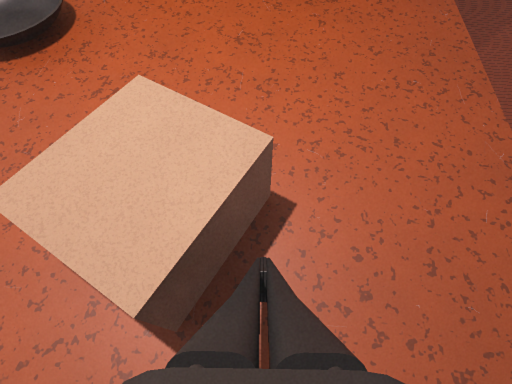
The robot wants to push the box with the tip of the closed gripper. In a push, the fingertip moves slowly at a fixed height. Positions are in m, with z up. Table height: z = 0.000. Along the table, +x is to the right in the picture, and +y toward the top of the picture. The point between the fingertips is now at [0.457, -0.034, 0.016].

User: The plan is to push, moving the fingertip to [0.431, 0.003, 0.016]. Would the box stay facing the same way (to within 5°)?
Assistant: No
